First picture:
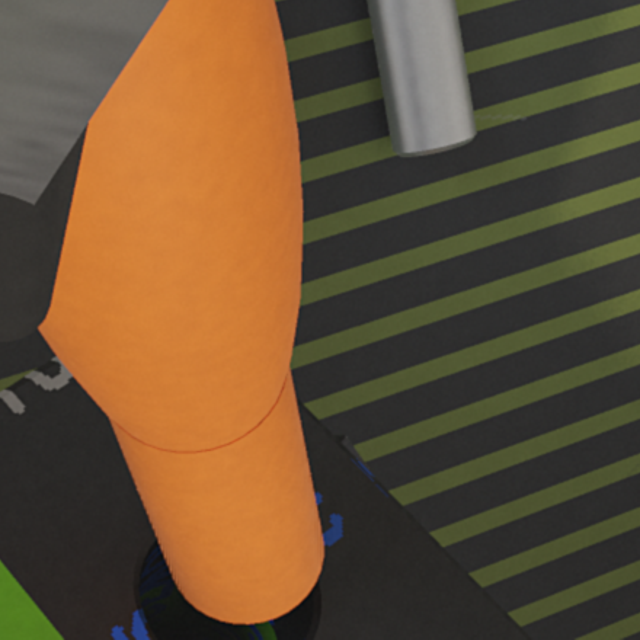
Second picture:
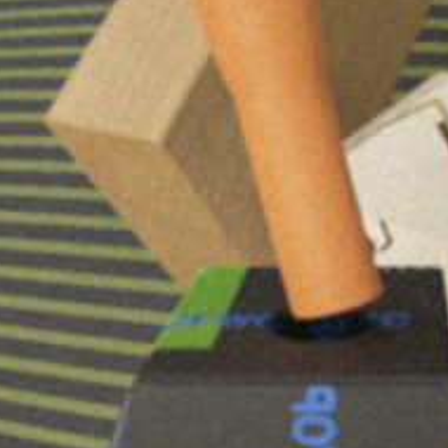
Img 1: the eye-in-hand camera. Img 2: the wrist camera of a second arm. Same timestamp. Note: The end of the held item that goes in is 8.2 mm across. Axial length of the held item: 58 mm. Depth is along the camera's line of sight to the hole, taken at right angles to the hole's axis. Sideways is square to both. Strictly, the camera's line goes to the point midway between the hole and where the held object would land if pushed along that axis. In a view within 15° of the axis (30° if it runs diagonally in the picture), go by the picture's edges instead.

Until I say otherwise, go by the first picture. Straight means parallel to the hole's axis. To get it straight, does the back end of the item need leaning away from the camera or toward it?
Away from the camera
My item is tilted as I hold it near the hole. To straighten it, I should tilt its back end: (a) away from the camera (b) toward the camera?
a
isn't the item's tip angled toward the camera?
no
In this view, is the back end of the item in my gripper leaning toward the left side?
Yes
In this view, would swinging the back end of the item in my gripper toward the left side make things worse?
Yes
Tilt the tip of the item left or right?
Left
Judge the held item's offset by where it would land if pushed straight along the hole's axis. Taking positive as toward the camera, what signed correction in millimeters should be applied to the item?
+2 mm
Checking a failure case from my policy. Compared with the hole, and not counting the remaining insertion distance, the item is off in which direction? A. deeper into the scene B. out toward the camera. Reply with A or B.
A
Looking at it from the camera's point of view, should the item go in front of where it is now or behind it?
front
